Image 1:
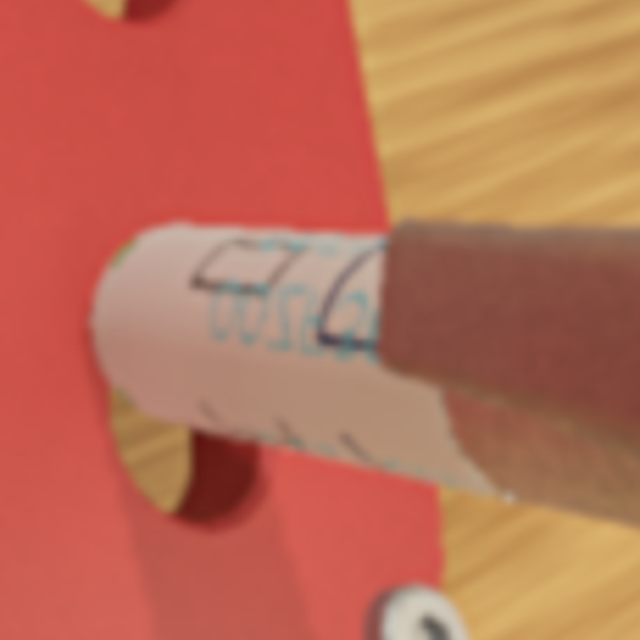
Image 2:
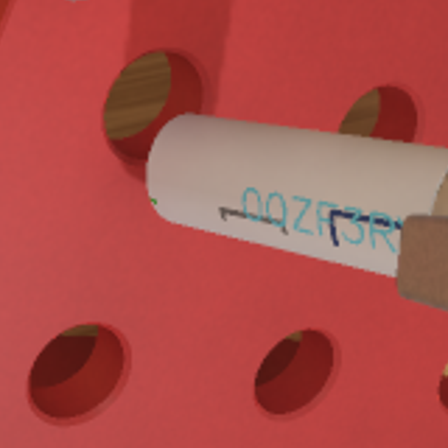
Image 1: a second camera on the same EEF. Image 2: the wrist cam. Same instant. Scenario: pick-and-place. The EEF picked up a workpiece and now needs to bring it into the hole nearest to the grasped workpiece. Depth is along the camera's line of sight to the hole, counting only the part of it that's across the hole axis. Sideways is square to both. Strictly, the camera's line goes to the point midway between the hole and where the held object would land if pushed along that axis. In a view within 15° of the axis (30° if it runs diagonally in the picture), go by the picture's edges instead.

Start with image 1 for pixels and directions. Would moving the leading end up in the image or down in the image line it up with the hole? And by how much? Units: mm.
5 mm down
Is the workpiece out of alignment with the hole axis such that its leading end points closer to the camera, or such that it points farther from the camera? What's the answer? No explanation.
farther
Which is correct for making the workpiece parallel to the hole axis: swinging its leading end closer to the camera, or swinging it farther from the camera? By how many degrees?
14.5° closer
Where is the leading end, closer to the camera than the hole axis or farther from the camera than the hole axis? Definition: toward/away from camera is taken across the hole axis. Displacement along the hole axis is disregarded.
closer
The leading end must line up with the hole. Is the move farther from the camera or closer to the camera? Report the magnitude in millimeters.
2 mm farther
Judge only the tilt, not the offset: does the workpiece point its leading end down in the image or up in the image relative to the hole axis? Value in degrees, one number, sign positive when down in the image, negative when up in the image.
-11.8
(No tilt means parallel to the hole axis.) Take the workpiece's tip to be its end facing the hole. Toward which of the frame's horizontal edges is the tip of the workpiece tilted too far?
Toward the top edge
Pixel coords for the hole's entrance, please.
(194, 420)
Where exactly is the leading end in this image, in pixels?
(176, 322)
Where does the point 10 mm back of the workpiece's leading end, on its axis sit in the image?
(287, 338)
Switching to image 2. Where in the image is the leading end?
(181, 167)
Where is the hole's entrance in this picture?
(157, 108)
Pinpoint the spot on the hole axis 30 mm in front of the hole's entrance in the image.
(386, 246)
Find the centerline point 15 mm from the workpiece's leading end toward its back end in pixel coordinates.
(318, 193)
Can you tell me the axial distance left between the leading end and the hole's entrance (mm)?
3
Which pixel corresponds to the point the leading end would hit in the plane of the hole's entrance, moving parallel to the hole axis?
(167, 158)
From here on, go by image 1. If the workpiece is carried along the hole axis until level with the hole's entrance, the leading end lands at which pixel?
(144, 330)
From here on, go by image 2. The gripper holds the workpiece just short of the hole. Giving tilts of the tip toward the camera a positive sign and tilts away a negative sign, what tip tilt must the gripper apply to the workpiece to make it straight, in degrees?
-6.2°
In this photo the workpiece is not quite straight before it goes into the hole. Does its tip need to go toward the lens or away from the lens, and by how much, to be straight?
Away from the lens, 6.2°
